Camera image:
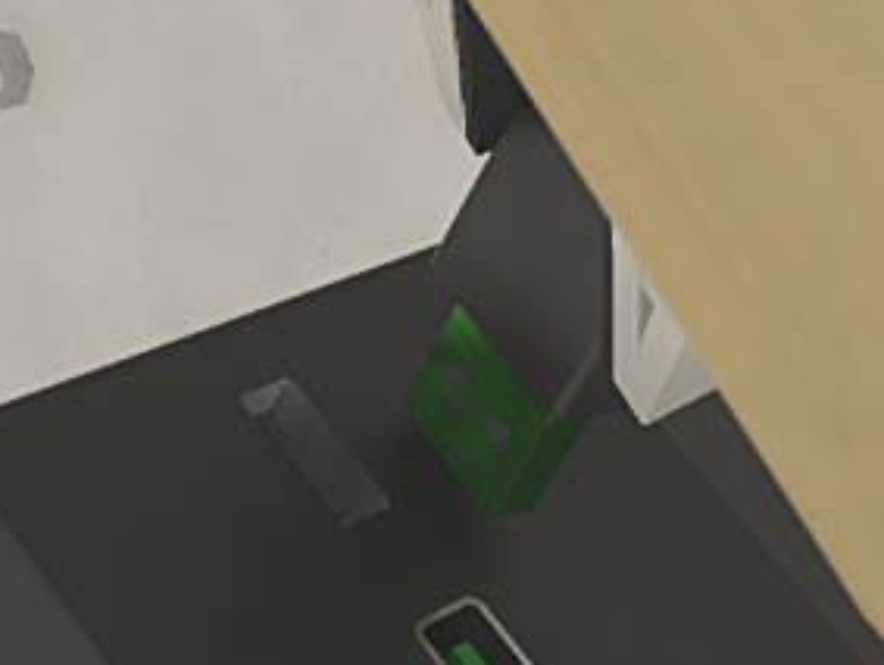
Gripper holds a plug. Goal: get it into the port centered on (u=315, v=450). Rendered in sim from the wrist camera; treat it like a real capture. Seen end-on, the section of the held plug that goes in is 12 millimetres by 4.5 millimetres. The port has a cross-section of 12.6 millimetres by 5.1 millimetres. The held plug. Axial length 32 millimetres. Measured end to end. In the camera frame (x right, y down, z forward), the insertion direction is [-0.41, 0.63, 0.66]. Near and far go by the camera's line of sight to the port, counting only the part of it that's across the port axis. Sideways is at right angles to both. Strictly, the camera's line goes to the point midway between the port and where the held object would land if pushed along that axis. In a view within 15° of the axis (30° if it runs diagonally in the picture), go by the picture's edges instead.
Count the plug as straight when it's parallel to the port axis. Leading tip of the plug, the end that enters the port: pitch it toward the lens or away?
Away
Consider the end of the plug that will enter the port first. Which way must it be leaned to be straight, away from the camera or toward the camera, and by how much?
Away from the camera, 10°
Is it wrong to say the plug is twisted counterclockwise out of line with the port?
Yes
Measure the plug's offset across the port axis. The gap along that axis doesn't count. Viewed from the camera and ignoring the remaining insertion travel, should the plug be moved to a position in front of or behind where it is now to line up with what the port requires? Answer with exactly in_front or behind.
in_front
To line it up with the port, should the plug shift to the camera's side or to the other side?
the camera's side
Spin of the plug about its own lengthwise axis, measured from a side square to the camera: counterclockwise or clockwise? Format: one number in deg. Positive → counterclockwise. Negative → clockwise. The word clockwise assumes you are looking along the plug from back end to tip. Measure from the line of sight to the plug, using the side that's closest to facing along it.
-34
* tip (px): (465, 457)
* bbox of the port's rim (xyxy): [237, 376, 393, 529]
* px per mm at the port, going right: 13.9
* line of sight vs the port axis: 44 degrees
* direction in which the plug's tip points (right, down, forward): [-0.43, 0.74, 0.52]
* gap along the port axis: 2.1 mm
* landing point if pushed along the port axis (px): (454, 474)
